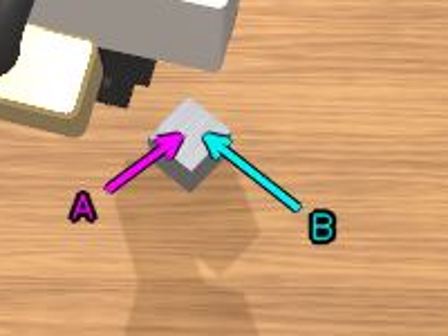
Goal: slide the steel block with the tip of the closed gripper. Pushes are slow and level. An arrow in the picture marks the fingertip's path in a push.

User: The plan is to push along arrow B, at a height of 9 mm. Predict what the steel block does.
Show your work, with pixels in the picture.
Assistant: The push goes from (296, 207) to (207, 137).
In the picture, it goes mostly left.
The center of mass is at (189, 145).
The push's line passes above the center of mass.
Pushing left, above the center of mass, turns it counterclockwise.
Answer: It slides, and turns counterclockwise by about 30° (seen from above).
